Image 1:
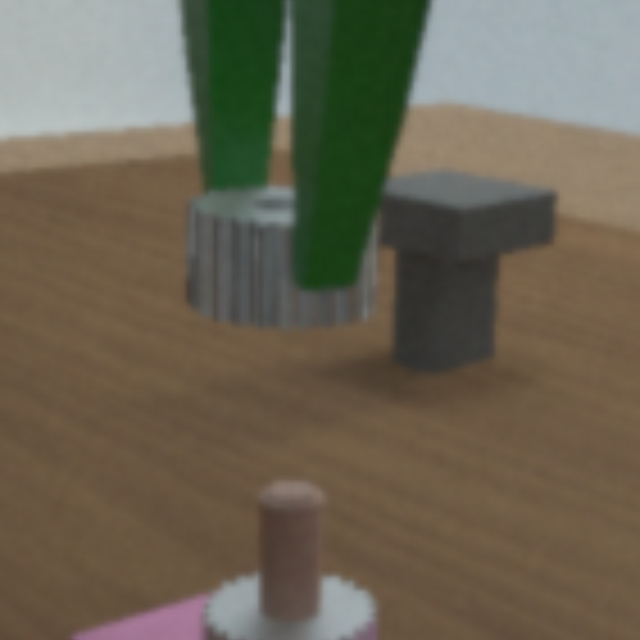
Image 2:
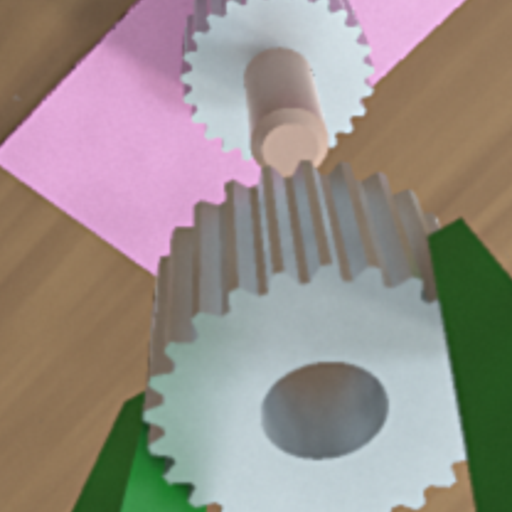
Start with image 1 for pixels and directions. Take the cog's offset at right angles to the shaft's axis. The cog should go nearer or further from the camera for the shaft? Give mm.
Further, 1.2 mm.

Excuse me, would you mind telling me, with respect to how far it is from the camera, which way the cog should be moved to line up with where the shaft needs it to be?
Farther from the camera

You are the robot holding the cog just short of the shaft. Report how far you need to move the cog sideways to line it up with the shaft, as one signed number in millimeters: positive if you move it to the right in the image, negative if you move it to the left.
+2.4 mm

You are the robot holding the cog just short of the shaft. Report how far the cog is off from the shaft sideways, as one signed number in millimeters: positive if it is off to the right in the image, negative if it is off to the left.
-2.4 mm
